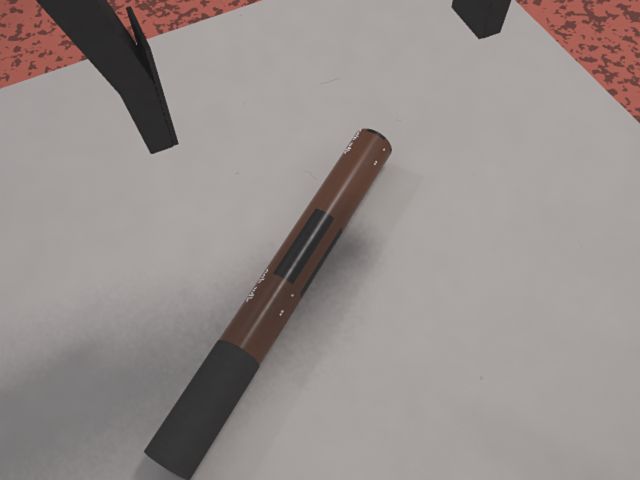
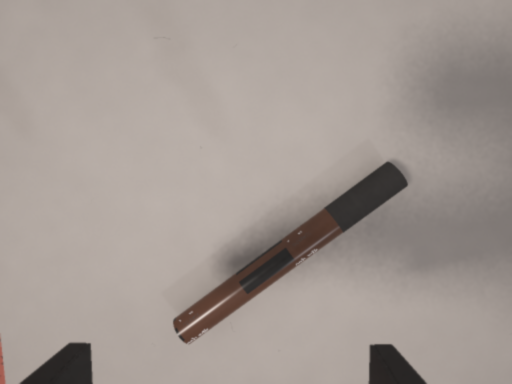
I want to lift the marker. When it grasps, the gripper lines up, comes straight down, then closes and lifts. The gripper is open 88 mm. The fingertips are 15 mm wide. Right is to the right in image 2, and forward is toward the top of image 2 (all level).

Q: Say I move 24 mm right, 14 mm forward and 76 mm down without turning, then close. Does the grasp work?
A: Yes

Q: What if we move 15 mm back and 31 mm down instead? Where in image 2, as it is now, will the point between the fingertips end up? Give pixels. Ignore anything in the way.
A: (236, 357)

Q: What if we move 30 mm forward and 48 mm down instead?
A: (238, 239)
